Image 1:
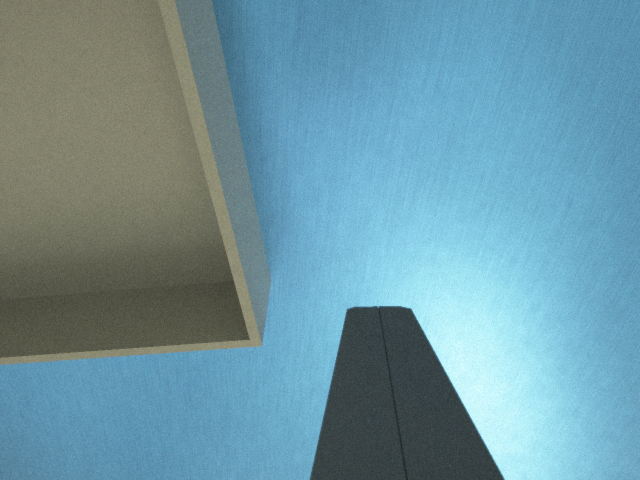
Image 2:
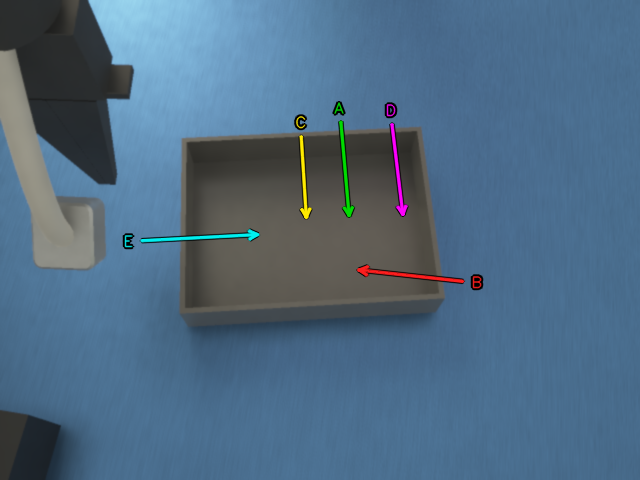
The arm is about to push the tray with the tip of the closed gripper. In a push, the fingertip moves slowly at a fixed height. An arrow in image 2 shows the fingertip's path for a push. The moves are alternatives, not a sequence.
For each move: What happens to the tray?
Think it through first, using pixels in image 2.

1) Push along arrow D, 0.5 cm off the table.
Center of mass: (307, 228)
Path: (391, 124) to (402, 214)
Looking along the push, its line passes 8.3 cm left of the center of mass.
Pushing on the left turns it clockwise.
Answer: It slides, and turns clockwise by about 25° (seen from above).

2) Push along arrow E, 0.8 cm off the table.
Center of mass: (307, 228)
Path: (142, 240) to (257, 234)
Looking along the push, its line passes 0.2 cm right of the center of mass.
That leaves almost no lever to turn it.
Answer: It slides along with almost no turn.
